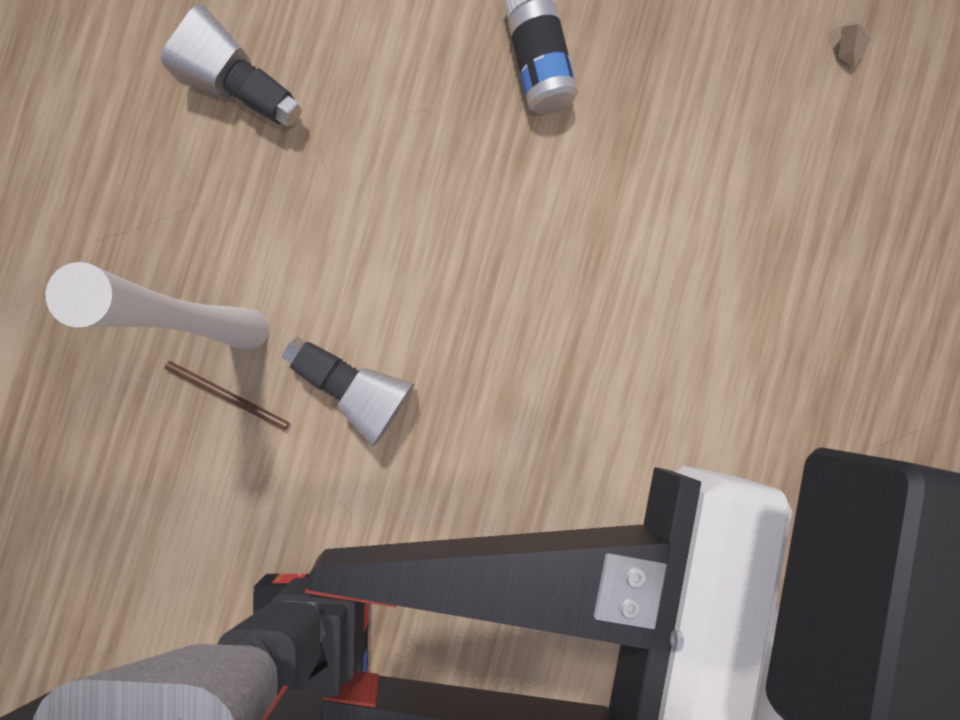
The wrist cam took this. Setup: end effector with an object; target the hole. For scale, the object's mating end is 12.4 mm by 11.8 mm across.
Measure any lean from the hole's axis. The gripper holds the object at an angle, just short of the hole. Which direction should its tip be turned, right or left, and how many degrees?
Left, 4 degrees
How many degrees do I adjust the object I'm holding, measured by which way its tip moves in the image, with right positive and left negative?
-4°
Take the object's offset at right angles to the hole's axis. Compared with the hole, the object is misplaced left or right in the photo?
Right
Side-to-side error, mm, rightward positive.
1 mm
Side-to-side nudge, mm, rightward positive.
-1 mm
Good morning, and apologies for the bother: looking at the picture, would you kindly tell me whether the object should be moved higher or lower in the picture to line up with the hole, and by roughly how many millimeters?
Lower, by 9 mm
